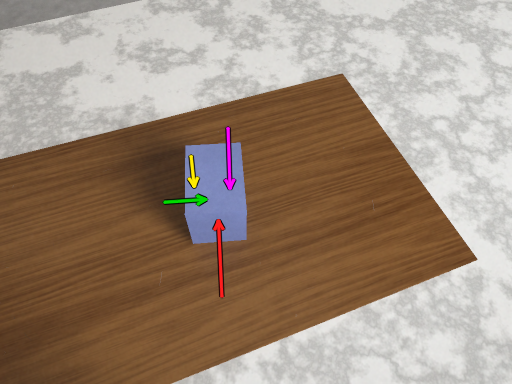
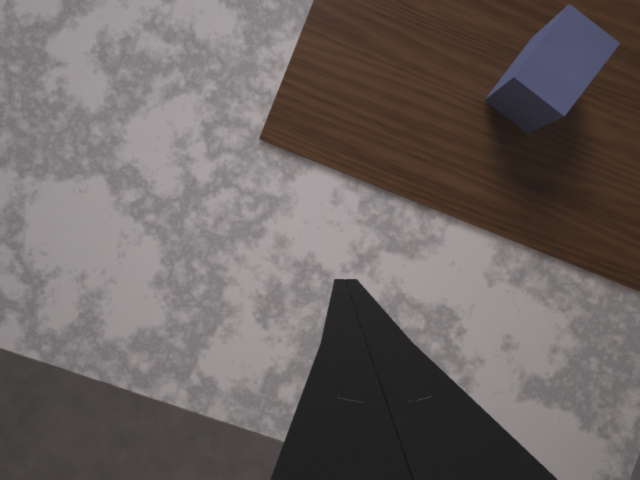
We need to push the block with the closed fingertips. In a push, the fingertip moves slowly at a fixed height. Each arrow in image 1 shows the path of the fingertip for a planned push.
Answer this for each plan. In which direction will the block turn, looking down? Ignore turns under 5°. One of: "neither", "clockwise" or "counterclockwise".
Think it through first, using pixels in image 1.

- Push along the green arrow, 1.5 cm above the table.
Center of mass: [216, 193]
Path: [164, 202] to [205, 199]
The line of the push goes through the center of mass.
That leaves almost no lever to turn it.
Answer: neither
